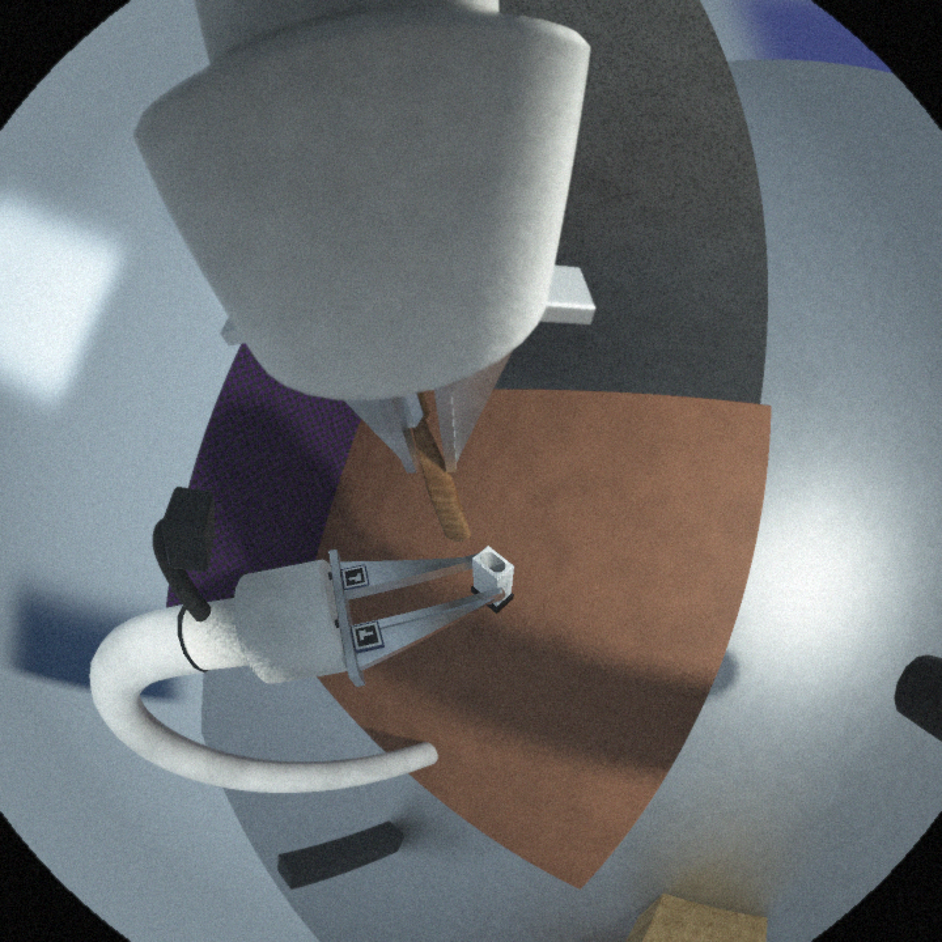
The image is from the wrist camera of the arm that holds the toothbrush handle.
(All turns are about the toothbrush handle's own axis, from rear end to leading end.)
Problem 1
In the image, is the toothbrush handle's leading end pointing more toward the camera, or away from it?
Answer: Away

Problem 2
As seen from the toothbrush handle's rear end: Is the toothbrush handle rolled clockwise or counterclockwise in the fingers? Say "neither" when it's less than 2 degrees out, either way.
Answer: Clockwise

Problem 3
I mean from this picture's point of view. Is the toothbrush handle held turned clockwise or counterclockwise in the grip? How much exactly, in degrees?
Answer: Clockwise, 14 degrees

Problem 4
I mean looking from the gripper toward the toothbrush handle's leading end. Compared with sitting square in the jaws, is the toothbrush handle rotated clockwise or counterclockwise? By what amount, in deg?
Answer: Clockwise, 14 degrees
